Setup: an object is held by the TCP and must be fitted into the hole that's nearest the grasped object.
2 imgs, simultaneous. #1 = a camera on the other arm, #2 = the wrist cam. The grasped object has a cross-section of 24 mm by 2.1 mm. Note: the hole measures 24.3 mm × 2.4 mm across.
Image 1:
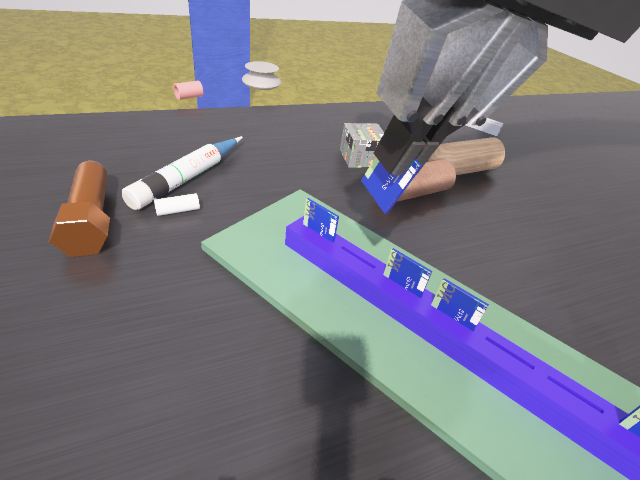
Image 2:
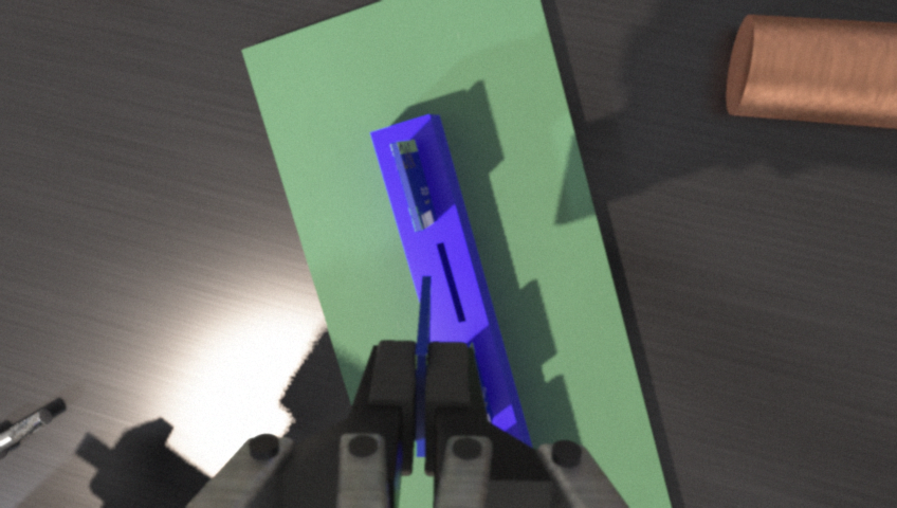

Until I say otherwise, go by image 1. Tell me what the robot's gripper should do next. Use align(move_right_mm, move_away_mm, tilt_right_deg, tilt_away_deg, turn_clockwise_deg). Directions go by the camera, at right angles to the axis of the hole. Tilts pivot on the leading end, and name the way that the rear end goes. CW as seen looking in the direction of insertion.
align(-0.6, -1.5, -17, 3, -19)
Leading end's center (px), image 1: [373, 196]
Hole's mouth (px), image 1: [358, 257]
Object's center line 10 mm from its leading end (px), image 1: [383, 182]
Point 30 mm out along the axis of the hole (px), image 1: [367, 216]
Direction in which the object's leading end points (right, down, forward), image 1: [-0.38, 0.63, 0.68]
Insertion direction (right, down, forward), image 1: [-0.11, 0.76, 0.64]
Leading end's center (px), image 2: [426, 321]
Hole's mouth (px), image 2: [451, 282]
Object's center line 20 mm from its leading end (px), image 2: [423, 371]
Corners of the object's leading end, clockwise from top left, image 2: [422, 275], [431, 275], [430, 365], [421, 364]
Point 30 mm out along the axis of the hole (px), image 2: [430, 309]
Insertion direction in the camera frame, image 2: [0.19, -0.17, 0.97]
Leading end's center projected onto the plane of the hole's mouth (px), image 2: [456, 281]
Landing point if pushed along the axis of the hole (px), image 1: [359, 255]
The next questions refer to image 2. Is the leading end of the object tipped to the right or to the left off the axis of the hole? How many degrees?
Left, 10 degrees
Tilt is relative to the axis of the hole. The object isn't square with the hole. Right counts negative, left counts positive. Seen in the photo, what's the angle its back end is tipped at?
-10°
